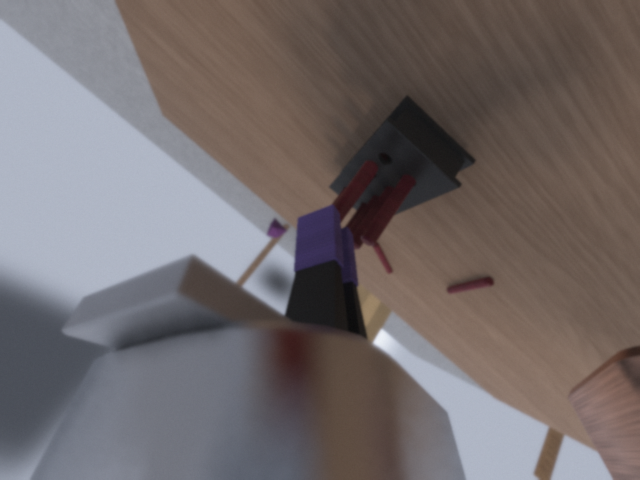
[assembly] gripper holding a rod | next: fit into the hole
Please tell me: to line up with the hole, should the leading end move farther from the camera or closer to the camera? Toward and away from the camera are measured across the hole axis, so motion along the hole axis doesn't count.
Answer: Farther
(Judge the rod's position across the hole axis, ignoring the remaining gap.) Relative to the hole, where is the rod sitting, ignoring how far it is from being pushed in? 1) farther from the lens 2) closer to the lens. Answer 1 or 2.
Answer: 2
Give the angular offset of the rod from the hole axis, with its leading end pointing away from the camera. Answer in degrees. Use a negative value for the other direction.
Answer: -1
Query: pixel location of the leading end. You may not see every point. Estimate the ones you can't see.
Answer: (372, 164)
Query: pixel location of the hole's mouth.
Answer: (384, 159)
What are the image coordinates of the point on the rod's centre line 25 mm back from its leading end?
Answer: (345, 202)
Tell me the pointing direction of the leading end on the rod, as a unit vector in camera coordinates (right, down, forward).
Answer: [0.56, -0.79, 0.25]
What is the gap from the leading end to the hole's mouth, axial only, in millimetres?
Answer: 9.0 mm
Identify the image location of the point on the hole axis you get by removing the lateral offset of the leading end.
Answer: (375, 171)
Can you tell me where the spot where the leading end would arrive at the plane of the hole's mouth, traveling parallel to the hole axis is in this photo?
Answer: (381, 152)
